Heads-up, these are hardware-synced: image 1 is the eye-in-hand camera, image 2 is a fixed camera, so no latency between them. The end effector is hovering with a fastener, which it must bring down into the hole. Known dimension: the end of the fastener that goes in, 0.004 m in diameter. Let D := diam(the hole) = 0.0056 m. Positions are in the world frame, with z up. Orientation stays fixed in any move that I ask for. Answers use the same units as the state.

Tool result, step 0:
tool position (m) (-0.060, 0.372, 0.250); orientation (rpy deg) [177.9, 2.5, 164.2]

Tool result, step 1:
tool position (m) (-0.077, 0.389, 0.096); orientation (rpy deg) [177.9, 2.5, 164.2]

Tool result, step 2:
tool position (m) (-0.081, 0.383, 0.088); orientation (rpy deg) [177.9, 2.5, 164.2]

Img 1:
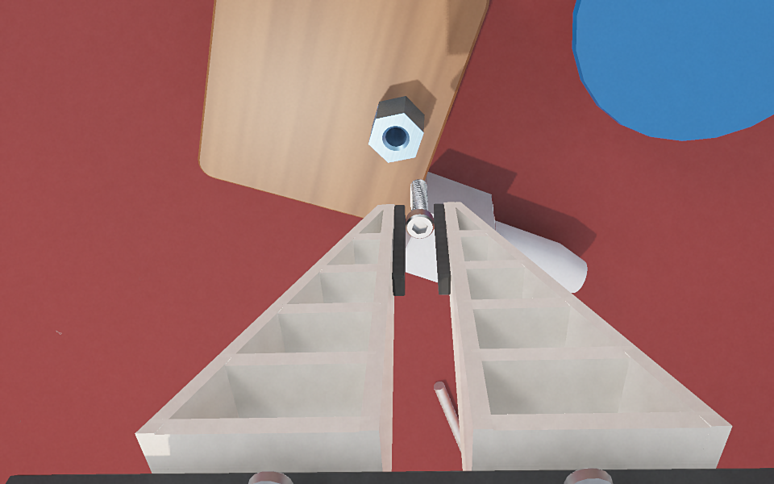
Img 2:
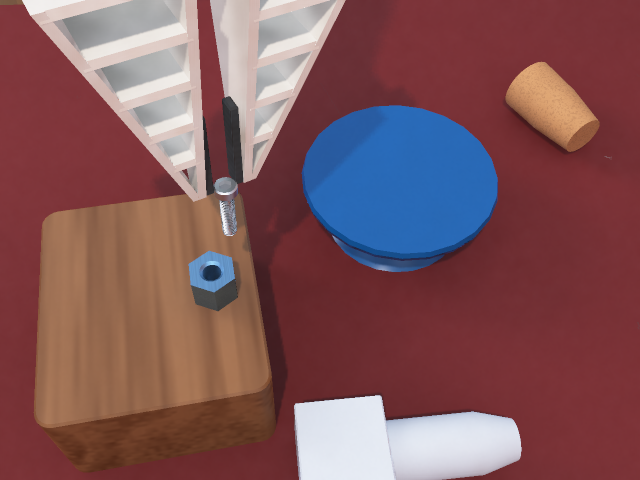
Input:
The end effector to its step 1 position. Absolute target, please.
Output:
(-0.077, 0.389, 0.096)
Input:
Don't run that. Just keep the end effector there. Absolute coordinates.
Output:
(-0.081, 0.383, 0.088)
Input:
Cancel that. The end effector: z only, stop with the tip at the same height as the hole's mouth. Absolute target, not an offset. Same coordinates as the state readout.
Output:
(-0.081, 0.383, 0.069)
